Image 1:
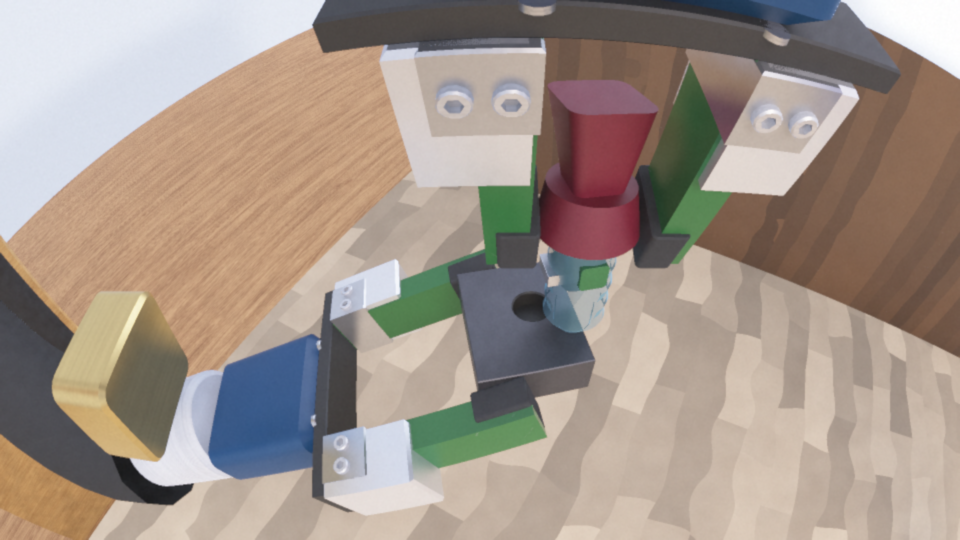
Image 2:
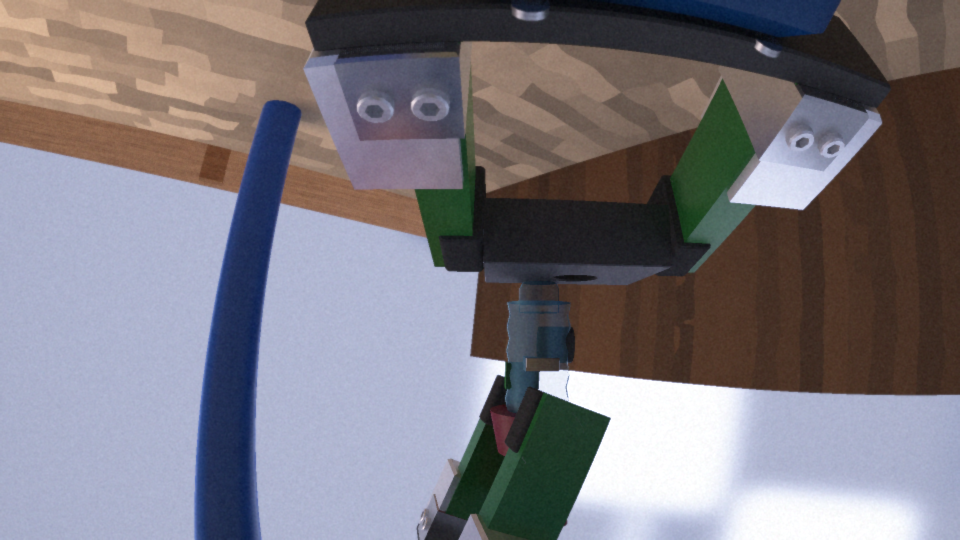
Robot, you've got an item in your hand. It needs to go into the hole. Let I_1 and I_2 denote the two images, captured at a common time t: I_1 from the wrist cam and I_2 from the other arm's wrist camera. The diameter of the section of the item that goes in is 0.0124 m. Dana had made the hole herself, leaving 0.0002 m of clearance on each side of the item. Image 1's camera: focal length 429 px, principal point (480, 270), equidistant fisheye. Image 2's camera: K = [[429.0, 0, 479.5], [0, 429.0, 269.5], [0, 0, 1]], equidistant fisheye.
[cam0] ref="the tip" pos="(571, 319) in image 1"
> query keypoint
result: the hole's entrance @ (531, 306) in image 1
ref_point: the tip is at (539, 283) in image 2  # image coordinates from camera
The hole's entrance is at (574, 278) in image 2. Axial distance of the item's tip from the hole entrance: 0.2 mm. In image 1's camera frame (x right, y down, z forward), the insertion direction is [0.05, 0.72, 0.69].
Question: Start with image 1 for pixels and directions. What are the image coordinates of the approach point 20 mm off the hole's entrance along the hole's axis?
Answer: (534, 262)
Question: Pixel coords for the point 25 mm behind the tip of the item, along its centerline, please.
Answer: (580, 264)
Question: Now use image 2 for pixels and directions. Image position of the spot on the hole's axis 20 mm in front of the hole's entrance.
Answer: (573, 347)
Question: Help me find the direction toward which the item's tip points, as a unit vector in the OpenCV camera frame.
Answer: [0.03, -0.99, 0.15]
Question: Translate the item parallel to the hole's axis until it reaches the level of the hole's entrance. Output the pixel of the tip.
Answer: (539, 282)
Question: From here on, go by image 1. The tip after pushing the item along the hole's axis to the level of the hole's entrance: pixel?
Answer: (571, 320)
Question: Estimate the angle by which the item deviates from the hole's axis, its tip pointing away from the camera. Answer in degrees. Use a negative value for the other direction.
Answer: 0
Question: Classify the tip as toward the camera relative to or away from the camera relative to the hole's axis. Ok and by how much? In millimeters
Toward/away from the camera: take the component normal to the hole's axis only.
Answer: Toward, 4 mm
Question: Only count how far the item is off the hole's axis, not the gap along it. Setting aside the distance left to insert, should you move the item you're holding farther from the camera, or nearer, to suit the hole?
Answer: Farther
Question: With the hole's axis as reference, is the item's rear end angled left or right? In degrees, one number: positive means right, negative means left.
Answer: 0
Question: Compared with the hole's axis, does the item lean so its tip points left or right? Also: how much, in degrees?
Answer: 0°
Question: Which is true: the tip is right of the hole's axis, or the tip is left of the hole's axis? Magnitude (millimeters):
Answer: Right, 14 mm
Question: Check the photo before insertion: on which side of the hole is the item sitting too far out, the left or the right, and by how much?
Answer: The right, 14 mm
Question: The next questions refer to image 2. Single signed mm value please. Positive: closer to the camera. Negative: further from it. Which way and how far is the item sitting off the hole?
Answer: -10
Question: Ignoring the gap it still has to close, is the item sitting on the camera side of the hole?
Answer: No
